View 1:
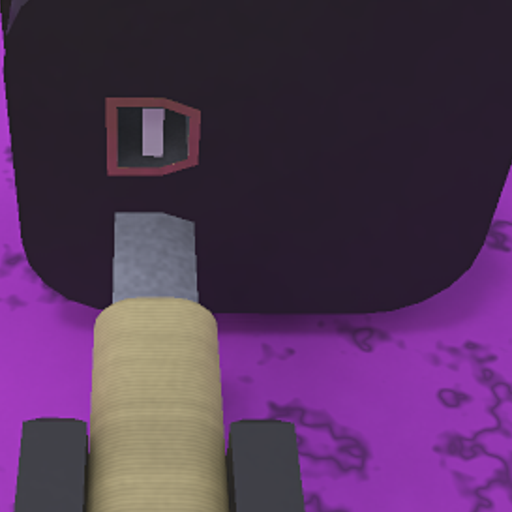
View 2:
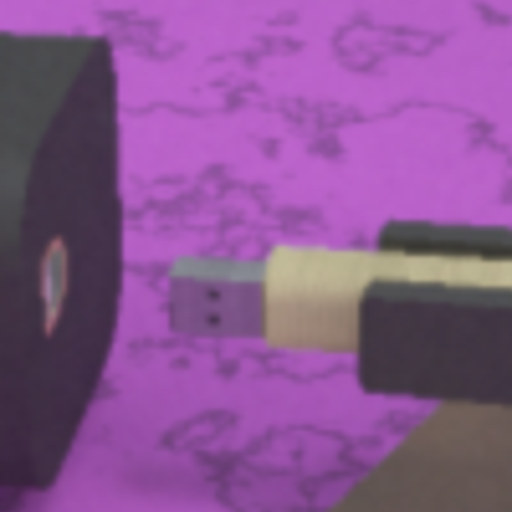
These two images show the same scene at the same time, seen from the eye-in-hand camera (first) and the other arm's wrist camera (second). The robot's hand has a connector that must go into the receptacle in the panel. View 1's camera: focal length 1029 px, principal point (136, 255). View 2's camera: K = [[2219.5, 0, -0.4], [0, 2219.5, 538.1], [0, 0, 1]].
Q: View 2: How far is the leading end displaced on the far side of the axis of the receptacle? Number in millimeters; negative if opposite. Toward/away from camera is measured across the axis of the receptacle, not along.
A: 0.0
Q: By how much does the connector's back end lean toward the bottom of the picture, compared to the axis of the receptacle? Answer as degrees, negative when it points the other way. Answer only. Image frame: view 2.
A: 0
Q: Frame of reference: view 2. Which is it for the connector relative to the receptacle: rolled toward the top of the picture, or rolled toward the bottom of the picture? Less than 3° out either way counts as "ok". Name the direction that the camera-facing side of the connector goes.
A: ok
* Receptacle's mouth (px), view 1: (152, 137)
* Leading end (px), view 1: (154, 241)
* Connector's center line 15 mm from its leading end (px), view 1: (155, 366)
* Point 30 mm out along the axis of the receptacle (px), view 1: (155, 361)
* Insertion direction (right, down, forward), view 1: [0.01, -0.72, 0.70]
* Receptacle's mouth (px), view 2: (53, 281)
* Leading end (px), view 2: (174, 289)
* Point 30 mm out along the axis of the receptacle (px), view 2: (288, 298)
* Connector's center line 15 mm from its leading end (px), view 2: (292, 298)
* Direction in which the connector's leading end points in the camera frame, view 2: [-0.96, -0.10, 0.25]
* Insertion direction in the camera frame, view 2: [-0.96, -0.10, 0.25]
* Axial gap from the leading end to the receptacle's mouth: 15.6 mm
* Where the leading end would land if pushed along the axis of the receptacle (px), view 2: (53, 280)
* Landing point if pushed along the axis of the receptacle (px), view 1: (153, 137)
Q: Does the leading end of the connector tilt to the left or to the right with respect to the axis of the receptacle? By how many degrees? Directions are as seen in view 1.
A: 0°
